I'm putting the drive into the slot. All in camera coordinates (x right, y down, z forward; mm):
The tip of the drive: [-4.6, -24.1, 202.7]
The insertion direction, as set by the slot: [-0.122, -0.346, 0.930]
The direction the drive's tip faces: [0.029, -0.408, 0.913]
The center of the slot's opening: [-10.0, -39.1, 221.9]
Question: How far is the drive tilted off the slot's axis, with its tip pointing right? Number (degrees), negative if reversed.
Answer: 9
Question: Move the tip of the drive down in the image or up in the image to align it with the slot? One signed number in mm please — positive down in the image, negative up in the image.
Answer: -7
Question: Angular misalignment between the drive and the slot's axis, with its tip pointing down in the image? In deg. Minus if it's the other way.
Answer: -4
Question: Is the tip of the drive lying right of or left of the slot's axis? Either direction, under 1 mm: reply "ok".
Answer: right
